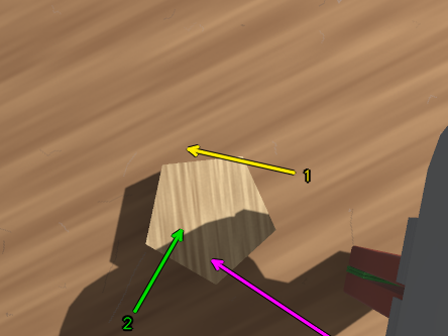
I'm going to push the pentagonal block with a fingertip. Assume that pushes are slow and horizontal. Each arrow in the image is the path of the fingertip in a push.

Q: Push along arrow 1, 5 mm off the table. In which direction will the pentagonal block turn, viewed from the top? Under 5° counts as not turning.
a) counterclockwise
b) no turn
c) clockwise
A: a
